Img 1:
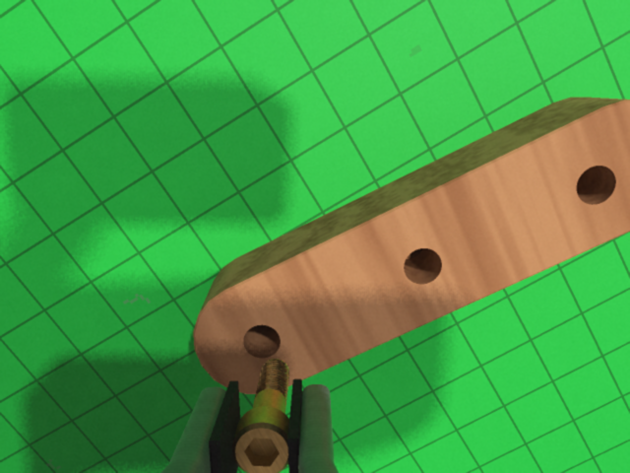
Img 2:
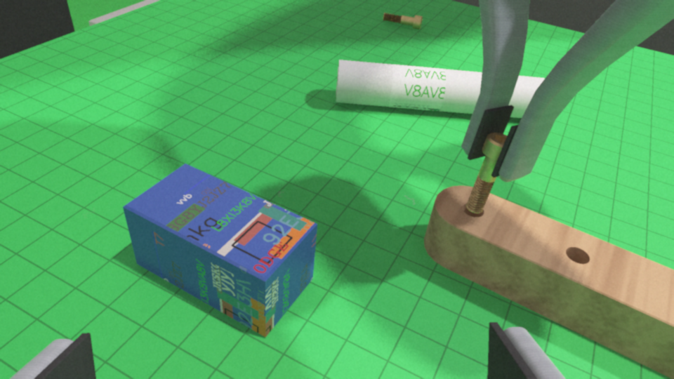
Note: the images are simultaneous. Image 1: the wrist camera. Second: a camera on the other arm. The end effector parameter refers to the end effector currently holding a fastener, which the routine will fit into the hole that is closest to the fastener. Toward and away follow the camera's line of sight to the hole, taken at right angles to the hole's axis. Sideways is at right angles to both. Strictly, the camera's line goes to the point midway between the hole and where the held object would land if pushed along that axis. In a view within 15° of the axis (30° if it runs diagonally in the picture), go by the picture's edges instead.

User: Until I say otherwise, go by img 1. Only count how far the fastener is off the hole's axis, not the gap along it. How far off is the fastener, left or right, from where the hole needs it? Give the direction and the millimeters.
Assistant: 2.9 mm right
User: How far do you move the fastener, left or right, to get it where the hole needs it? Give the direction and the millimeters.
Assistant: 2.9 mm left
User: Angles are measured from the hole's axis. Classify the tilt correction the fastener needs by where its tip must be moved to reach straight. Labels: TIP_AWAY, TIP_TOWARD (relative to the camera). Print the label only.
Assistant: TIP_TOWARD
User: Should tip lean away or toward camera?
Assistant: toward
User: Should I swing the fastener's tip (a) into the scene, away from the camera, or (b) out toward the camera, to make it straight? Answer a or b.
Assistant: b
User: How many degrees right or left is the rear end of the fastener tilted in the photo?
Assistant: 2° left.
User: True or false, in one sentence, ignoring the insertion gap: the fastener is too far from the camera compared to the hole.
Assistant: True, it is too far from the camera.
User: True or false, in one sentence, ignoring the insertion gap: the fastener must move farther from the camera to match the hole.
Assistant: False, it must not move farther from the camera.
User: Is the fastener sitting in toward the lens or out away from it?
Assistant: out
